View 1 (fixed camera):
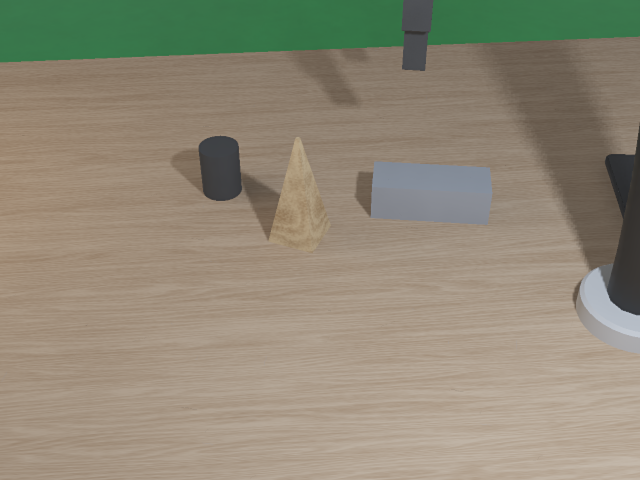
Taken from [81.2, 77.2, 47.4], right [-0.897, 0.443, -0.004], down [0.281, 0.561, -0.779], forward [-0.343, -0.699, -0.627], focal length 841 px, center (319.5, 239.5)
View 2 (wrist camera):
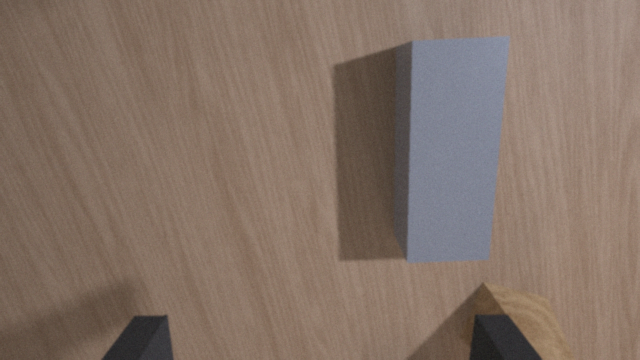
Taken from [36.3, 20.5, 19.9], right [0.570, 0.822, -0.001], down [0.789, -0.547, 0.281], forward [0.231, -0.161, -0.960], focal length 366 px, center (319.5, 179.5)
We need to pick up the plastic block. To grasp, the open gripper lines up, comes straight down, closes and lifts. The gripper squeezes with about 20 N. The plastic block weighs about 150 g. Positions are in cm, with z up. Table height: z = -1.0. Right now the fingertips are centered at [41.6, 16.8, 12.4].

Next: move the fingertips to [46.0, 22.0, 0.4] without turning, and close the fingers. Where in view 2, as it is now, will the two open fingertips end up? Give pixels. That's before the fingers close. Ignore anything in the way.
[374, 204] and [504, 204]

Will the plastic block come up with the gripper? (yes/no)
yes

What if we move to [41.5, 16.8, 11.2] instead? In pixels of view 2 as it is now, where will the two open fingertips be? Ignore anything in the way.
[186, 314] and [450, 314]

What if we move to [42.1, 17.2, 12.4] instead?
[198, 355] and [494, 354]
